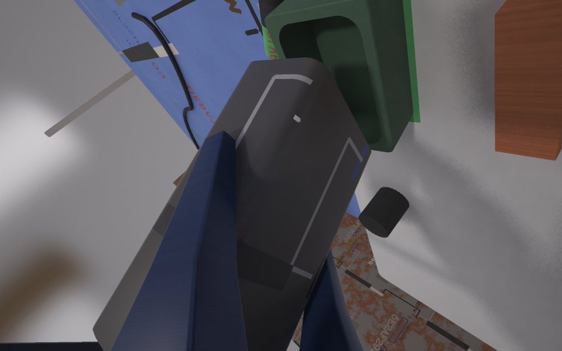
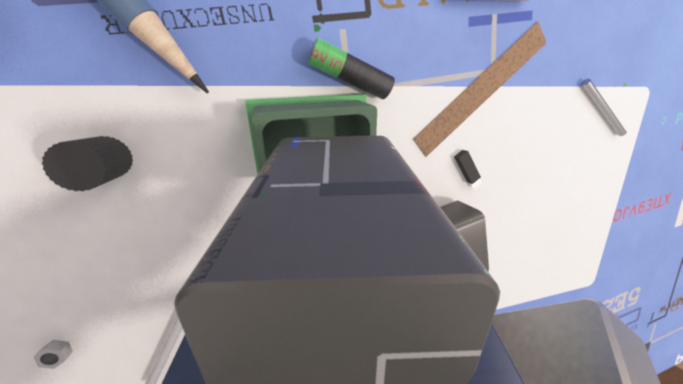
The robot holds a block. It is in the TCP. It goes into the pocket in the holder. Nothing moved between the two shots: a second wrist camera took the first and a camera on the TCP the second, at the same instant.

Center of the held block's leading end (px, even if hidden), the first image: (316, 112)
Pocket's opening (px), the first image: (332, 90)
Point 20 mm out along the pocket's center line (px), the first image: (307, 123)
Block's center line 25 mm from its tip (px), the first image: (286, 172)
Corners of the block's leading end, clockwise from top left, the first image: (247, 61), (321, 56), (372, 154), (312, 143)
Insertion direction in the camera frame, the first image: [0.54, -0.73, 0.41]
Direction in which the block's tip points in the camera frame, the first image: [0.44, -0.87, 0.23]
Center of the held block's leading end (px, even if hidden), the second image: (335, 167)
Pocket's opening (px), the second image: (319, 150)
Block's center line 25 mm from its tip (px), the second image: (335, 190)
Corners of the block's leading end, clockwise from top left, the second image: (278, 139), (390, 136), (386, 193), (285, 196)
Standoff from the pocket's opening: 17.6 mm
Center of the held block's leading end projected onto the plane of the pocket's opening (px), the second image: (326, 156)
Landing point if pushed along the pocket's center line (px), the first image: (338, 82)
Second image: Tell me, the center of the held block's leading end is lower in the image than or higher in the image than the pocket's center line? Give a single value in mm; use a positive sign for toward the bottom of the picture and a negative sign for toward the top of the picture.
3.9
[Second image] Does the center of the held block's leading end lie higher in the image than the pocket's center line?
No
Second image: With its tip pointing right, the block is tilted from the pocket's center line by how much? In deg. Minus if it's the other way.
14.1
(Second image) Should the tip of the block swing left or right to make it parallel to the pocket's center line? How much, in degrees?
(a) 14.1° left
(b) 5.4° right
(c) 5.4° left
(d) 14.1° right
a
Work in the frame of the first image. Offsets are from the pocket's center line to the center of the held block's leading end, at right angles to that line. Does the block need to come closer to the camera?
No.
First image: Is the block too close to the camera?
Yes.
